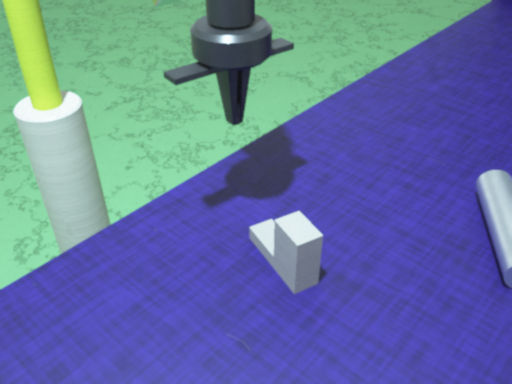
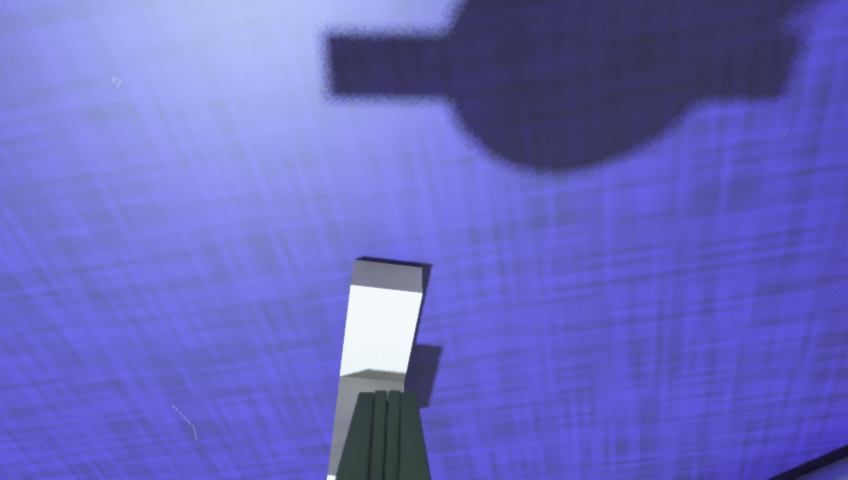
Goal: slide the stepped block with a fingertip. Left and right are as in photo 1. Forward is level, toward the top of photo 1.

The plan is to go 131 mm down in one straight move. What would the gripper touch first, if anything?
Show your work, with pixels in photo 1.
Path of the gripper's tip: (234, 122) to (238, 225)
Height above the table: 107 mm to -24 mm
After 108 mm, a finger hits the table at (234, 206).
Answer: The table
